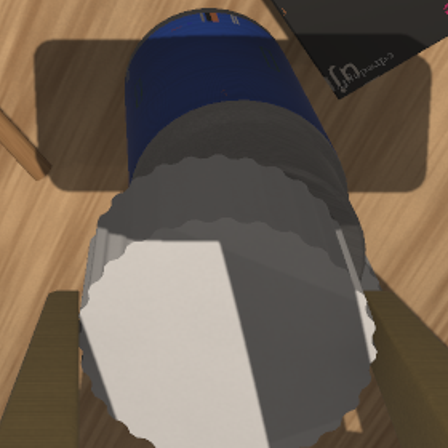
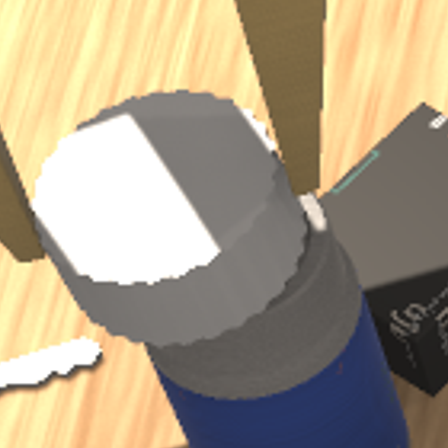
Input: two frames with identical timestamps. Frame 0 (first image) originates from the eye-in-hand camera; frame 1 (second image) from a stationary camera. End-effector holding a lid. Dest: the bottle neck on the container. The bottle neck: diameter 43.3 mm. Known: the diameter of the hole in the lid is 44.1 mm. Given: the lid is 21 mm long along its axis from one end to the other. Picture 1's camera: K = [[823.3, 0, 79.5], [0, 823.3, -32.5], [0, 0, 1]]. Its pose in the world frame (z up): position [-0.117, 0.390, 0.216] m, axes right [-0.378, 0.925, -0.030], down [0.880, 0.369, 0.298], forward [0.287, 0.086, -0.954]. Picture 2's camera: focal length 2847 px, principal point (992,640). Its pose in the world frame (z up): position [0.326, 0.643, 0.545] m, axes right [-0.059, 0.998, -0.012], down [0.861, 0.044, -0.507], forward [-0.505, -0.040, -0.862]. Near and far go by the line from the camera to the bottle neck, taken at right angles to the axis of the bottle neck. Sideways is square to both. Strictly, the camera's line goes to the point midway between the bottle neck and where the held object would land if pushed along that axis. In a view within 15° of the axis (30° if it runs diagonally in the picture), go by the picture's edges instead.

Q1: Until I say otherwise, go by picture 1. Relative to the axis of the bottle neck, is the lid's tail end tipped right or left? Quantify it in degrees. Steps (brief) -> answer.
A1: Leading end at (216,270)
20 mm back along its center line: (223,345)
If it were straight, that would be at (231,347)
The difference has a component of 7.2 px left
At about 5.92 px/mm, that's 7.2 / 5.92 = 1.2 mm
Its tail end leans asin(1.2 / 20) = 3° that way, so its leading end points right
Final answer: Left, 3 degrees
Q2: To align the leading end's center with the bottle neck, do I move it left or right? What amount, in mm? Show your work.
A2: Leading end at (216,270), bottle neck at (254,262)
Gap along the axis ≈ 1.9 mm
Pushed straight on, it lands at (215,264)
Its miss has a component of 38.5 px left
Scale that way ≈ 5.17 px/mm
Offset = 38.5 / 5.17 = 7.4 mm
Final answer: Right, 7.4 mm
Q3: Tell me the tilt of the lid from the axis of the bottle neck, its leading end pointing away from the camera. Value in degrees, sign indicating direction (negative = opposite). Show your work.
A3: If it were straight, the lid would be seen about 38° from end-on
It's seen about 36° from end-on
Its tail end leans 38 - 36 = 2° towards the camera, so its leading end points away from the camera
Final answer: 2
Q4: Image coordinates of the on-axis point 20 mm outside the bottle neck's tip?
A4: (274,337)
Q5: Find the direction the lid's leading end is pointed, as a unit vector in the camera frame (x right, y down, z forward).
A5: [0.10, -0.28, 0.96]
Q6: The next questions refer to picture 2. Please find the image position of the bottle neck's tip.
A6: (225,242)
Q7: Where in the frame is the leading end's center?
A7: (187,248)
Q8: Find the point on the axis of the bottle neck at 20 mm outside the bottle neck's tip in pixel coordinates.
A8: (201,180)
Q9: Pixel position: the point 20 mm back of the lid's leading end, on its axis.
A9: (154,186)
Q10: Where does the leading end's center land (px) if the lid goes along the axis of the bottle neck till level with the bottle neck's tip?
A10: (189,254)
